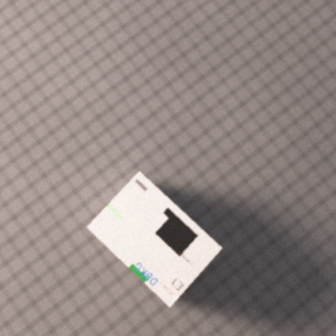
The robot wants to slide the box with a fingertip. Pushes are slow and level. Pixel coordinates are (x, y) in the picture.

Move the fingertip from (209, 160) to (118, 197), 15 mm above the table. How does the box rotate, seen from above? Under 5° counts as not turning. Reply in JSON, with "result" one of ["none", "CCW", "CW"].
{"result": "CCW"}
